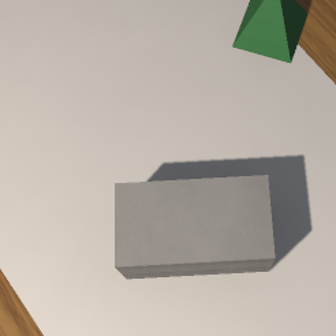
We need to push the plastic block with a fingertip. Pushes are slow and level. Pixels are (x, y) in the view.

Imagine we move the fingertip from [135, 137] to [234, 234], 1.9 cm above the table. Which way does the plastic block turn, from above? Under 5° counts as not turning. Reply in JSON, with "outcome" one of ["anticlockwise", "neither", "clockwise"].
{"outcome": "clockwise"}
